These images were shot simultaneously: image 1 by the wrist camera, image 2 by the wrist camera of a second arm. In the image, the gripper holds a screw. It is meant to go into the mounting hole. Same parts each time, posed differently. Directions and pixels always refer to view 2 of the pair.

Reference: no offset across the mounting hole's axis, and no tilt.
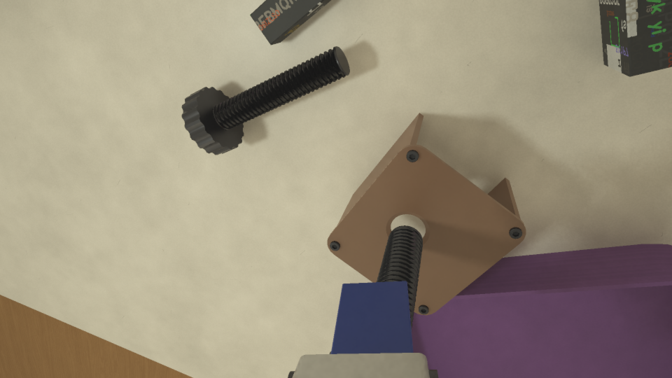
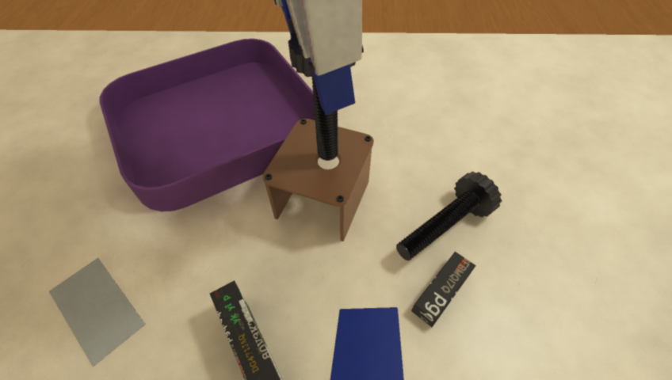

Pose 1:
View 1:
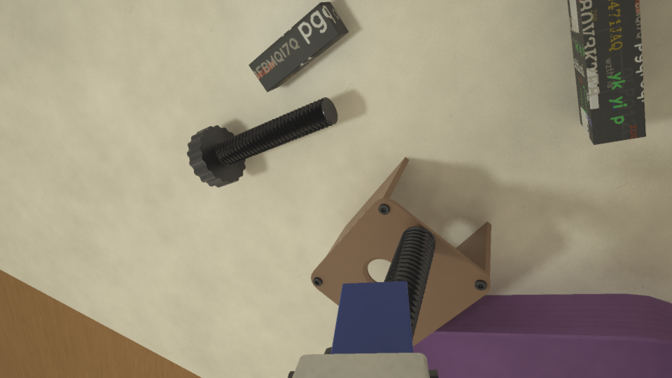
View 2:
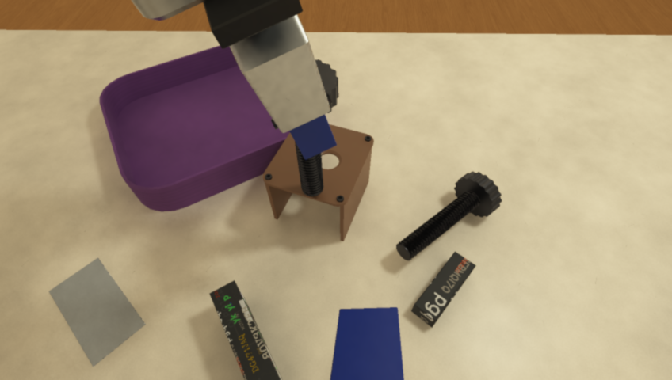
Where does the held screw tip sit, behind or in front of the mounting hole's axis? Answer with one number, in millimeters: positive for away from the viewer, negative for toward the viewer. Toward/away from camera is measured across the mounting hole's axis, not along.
-30

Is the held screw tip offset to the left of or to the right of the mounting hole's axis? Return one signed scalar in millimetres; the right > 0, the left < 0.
-13

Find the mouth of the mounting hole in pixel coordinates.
(328,160)

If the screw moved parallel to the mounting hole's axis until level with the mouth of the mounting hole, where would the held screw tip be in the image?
(313,192)
